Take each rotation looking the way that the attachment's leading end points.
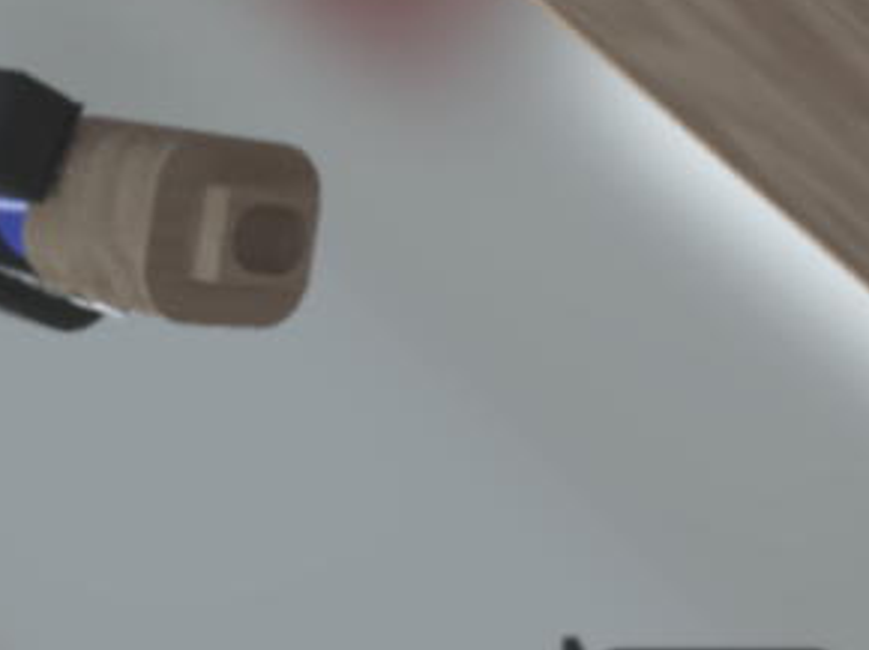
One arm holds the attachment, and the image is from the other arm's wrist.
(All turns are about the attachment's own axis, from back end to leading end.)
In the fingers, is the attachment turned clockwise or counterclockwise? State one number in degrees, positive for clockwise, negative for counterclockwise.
17
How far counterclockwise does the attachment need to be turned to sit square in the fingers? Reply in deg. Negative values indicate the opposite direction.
17
